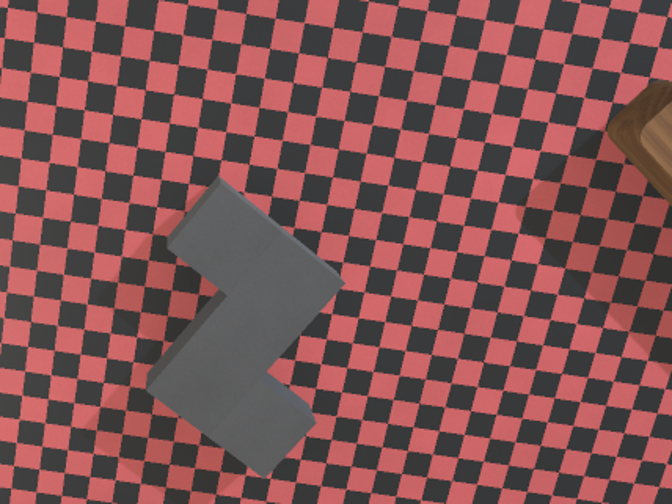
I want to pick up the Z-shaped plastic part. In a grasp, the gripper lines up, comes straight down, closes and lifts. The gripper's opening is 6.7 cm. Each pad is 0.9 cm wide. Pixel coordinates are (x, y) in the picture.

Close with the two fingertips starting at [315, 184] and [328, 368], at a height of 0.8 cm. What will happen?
It slips out as the fingers close.
